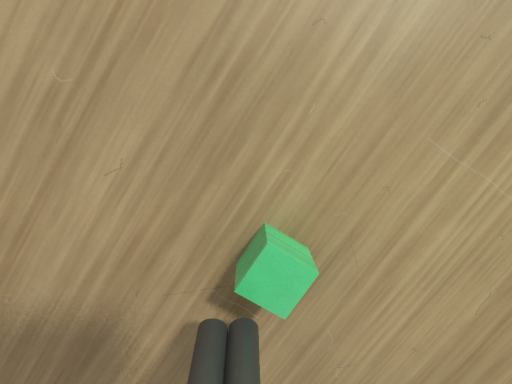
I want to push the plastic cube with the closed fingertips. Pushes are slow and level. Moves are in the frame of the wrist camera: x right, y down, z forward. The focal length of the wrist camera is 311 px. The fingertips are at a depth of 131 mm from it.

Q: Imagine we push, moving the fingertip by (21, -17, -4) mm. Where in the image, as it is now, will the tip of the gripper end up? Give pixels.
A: (279, 298)

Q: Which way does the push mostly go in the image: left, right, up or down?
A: right

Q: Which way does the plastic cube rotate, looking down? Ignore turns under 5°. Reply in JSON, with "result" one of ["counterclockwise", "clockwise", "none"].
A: {"result": "counterclockwise"}
